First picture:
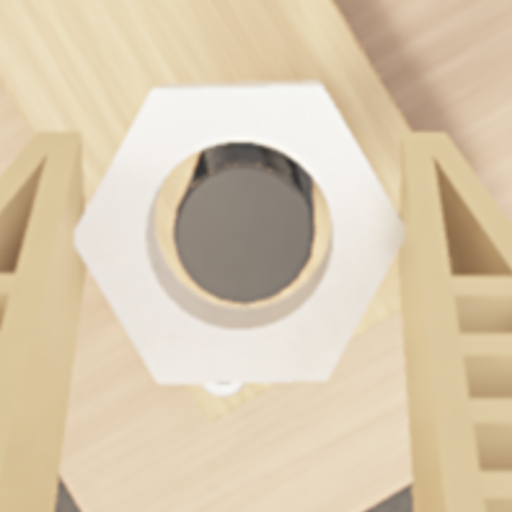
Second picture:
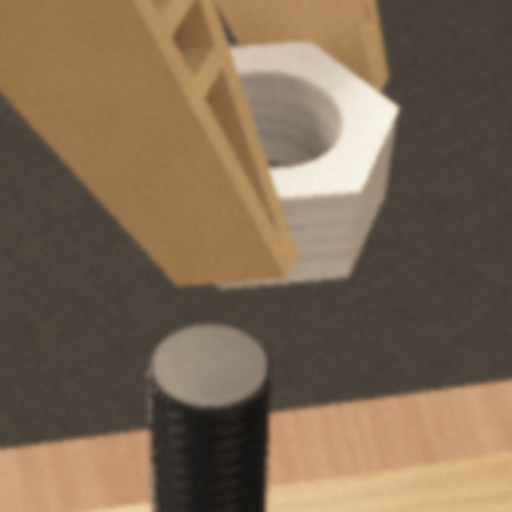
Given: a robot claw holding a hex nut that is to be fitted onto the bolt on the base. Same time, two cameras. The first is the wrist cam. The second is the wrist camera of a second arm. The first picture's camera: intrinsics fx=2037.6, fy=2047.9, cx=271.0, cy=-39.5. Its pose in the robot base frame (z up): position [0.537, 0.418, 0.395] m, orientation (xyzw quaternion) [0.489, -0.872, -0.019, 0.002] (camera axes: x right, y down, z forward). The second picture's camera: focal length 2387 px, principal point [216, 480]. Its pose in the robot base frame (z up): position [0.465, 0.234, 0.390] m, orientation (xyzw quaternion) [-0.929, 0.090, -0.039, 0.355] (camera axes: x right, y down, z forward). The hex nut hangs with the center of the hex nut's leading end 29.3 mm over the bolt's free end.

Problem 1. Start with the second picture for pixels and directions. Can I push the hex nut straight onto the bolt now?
No. Swing the hex nut's tail end 3° to the left, pivoting on its leading end. Shift the hex nut 5.9 mm to the left and 3.0 mm further from the camera. Then guide it straight on.
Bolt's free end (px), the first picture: [243, 235]
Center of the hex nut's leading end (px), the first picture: [243, 218]
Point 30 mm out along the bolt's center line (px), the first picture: [233, 289]
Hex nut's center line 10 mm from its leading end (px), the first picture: [240, 230]
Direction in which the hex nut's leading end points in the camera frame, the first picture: [0.01, 0.02, 1.00]
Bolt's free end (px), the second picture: [210, 364]
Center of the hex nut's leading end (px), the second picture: [261, 207]
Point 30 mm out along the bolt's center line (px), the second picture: [211, 185]
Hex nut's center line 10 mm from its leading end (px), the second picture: [268, 143]
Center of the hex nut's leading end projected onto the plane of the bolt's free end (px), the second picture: [256, 382]
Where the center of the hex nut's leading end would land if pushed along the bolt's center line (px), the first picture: [251, 175]
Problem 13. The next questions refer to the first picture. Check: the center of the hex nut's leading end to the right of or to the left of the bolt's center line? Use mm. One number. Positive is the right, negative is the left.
0.9
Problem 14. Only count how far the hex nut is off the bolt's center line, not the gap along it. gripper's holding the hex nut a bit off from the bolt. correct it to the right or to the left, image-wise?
to the left
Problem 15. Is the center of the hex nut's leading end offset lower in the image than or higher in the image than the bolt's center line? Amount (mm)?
6.5 mm higher
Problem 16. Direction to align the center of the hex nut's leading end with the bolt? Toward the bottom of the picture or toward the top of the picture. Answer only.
Down
